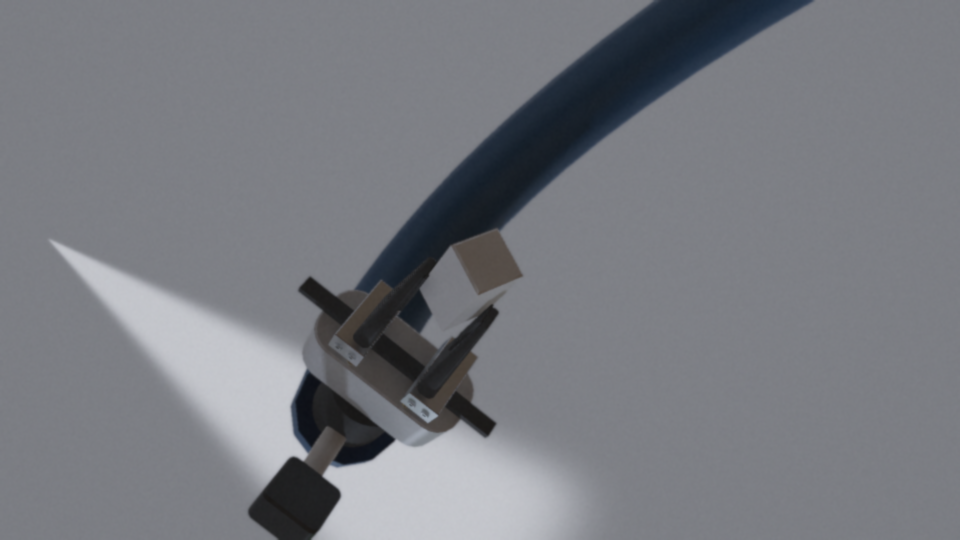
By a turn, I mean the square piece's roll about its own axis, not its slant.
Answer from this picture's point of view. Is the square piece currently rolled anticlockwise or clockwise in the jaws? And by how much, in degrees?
27 degrees clockwise
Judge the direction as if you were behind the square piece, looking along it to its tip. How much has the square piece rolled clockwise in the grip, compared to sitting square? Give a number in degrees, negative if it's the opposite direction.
-27
